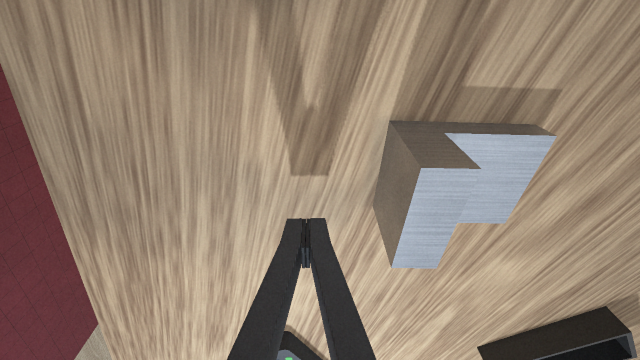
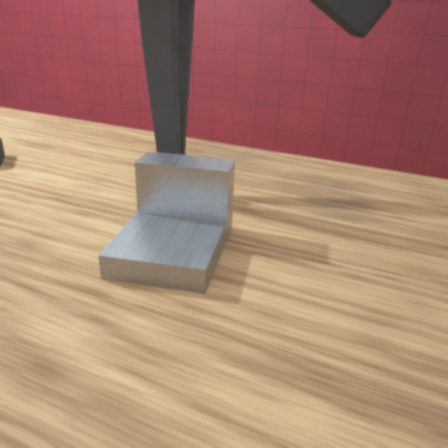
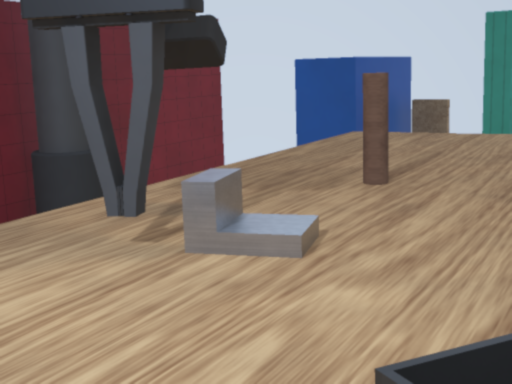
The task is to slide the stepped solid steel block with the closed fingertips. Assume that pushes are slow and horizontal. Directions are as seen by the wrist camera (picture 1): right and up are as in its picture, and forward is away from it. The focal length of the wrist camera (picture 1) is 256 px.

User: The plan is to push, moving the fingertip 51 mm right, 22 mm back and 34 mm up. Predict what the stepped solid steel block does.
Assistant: It slides, and turns clockwise by about 20° (seen from above).

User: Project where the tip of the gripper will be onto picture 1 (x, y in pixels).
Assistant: (411, 164)
